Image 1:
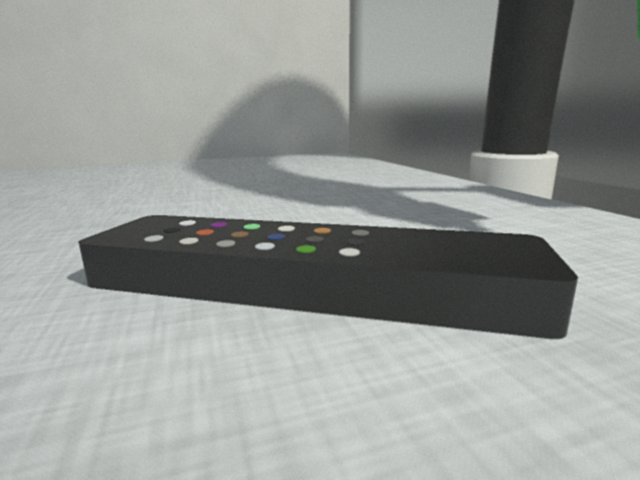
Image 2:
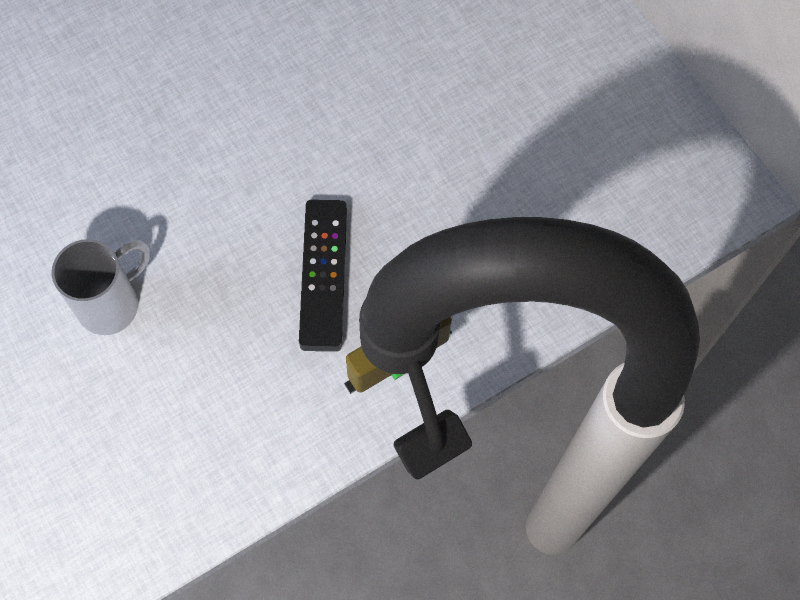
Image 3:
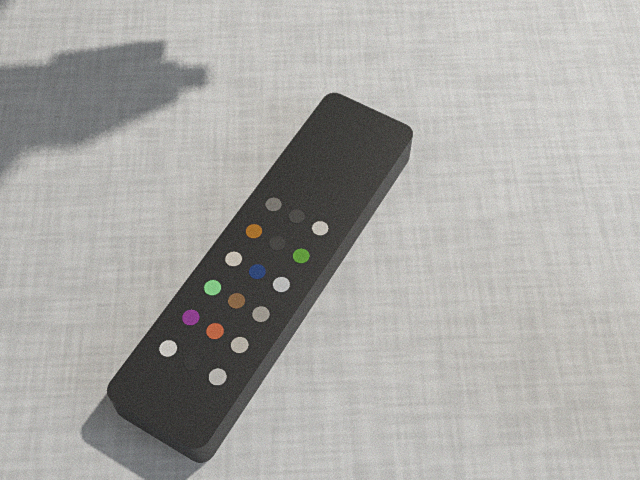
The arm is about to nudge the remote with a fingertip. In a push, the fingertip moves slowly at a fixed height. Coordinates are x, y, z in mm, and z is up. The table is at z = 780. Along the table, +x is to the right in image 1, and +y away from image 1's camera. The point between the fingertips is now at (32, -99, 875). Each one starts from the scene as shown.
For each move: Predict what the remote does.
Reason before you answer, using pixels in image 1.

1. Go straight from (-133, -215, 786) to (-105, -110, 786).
Center of mass: (305, 261)
Path: (275, 378) to (354, 240)
Looking along the push, its line passes 13 mm right of the center of mass.
Pushing on the right turns it counterclockwise.
Answer: It slides, and turns counterclockwise by about 45° (seen from above).

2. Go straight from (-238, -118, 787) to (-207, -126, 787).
Center of mass: (305, 261)
Path: (77, 249) to (134, 253)
The line of the push goes through the center of mass.
That leaves almost no lever to turn it.
Answer: It slides along with almost no turn.

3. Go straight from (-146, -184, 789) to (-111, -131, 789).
Center of mass: (305, 261)
Path: (243, 305) to (345, 248)
Looking along the push, its line passes 5 mm right of the center of mass.
Pushing on the right turns it counterclockwise.
Answer: It slides, and turns counterclockwise by about 20° (seen from above).

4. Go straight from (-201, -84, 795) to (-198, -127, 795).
Center of mass: (305, 261)
Path: (176, 214) to (150, 237)
Looking along the push, its line passes 68 mm right of the center of mass.
Pushing on the right turns it counterclockwise.
Answer: It slides, and turns counterclockwise by about 15° (seen from above).

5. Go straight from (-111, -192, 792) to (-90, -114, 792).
Center of mass: (305, 261)
Path: (360, 308) to (387, 229)
Looking along the push, its line passes 29 mm right of the center of mass.
Pushing on the right turns it counterclockwise.
Answer: It slides, and turns counterclockwise by about 40° (seen from above).

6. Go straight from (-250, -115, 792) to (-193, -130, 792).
Center of mass: (305, 261)
Path: (52, 237) to (160, 245)
The line of the push goes through the center of mass.
That leaves almost no lever to turn it.
Answer: It slides along with almost no turn.
